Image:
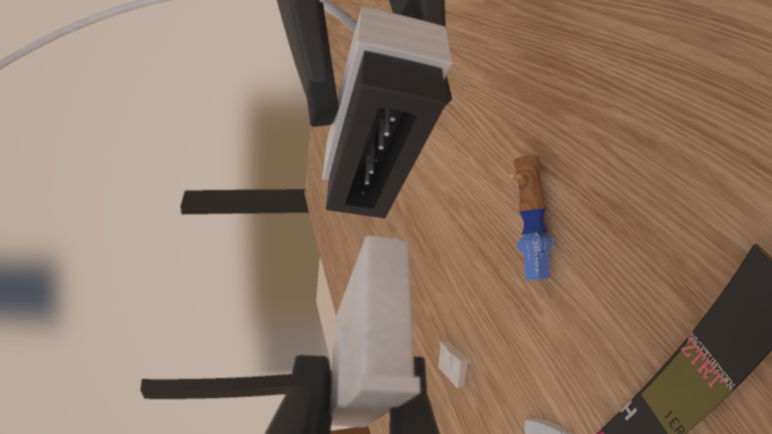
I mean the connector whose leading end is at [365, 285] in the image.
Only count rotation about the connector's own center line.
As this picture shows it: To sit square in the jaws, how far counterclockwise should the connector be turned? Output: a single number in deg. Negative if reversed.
15.8

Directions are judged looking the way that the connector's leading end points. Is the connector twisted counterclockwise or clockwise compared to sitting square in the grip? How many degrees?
Clockwise, 15.8°

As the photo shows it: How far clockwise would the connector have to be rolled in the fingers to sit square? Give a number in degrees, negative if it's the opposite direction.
-15.8

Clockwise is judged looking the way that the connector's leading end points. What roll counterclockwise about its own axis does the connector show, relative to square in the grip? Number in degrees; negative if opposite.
-15.8
